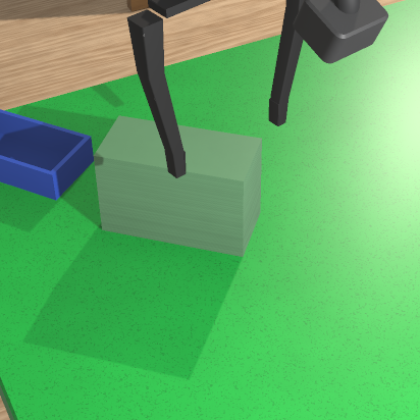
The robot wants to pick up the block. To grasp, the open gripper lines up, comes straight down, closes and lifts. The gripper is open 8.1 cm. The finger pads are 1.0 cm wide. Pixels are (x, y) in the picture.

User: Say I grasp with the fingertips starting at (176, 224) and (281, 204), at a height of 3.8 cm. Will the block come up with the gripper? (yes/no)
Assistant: no
